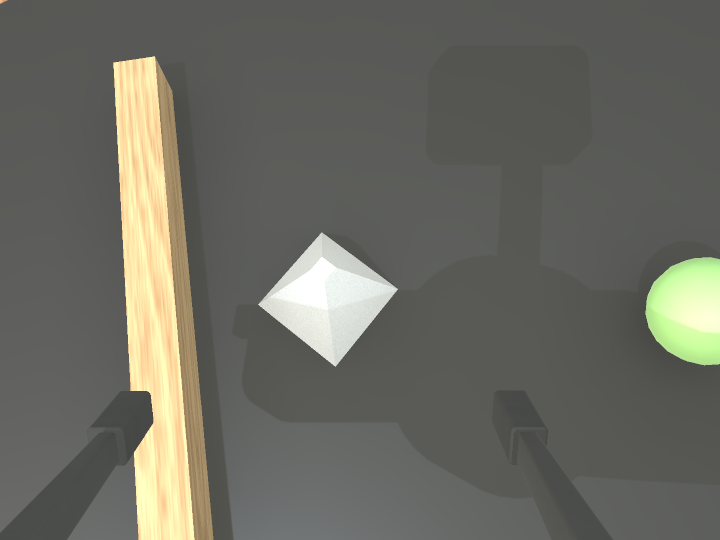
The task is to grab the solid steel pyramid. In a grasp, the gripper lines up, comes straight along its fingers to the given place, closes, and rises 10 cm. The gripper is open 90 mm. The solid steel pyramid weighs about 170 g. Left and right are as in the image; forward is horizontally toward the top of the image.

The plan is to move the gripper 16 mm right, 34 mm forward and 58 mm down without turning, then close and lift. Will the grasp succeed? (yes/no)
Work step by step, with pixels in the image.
Open fingertips: (258, 332) and (494, 331)
Their height above the table: 9 mm
Way in: clear.
The fingers overlap it by 6 mm from their tips.
They only catch its edge, so the first finger pushes it aside.
Answer: no
